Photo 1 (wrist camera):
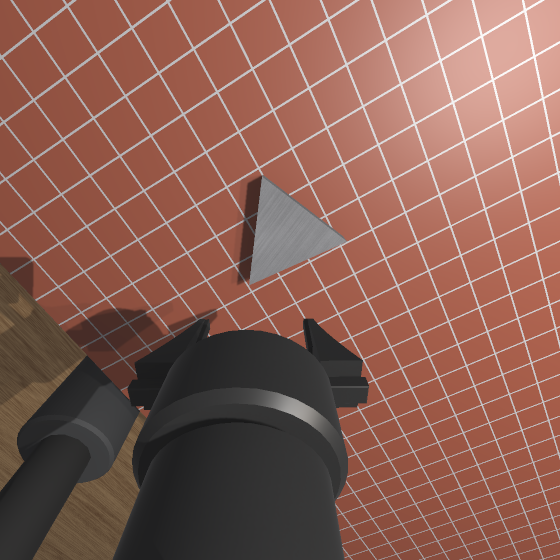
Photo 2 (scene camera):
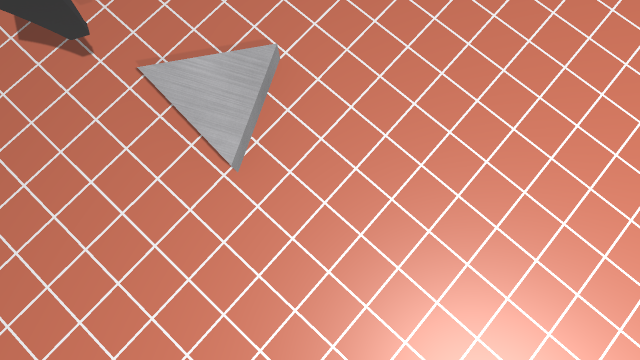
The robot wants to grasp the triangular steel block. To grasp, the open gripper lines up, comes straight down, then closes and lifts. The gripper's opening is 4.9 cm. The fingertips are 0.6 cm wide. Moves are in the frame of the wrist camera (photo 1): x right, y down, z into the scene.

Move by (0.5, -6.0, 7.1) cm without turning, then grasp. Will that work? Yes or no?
No
